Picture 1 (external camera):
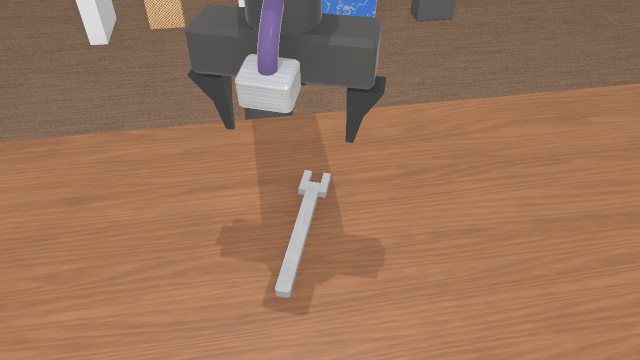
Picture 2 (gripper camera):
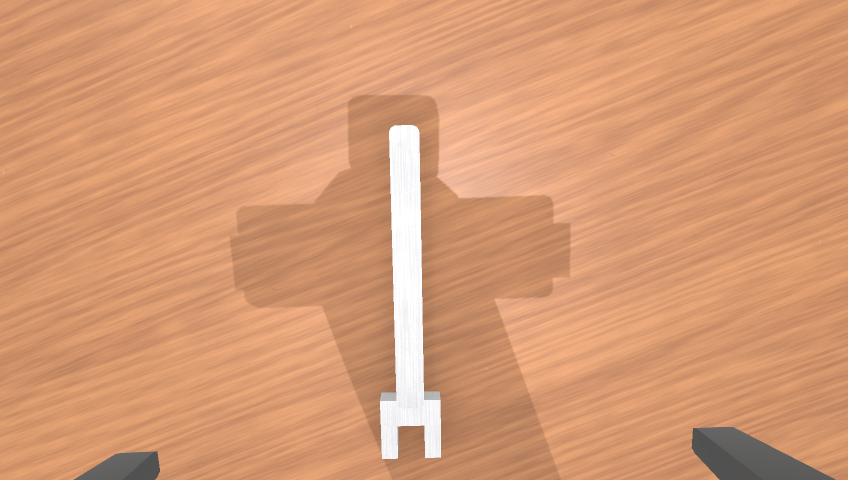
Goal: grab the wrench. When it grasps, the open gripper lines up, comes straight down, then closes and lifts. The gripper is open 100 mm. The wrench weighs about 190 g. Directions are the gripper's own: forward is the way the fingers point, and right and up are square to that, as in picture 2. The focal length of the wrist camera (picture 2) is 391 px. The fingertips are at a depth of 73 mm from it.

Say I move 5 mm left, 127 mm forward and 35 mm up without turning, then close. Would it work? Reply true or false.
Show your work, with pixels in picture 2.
Open fingertips: (306, 217) and (508, 210)
Their height above the table: 6 mm
Way in: clear.
The fingers overlap it by 3 mm from their tips.
Width at the pads: 14 mm
Once gripped, the pads press on it head-on.
Weight: about 190 g
Center of mass: (408, 314), 52 mm horizontally from the middle of where it's gripped
The pads can hold that.
Answer: true

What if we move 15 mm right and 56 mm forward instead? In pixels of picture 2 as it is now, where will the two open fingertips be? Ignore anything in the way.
(315, 340) and (619, 328)

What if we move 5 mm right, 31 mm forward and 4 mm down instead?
(254, 392) and (629, 376)

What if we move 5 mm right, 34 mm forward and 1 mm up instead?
(258, 370) and (625, 355)
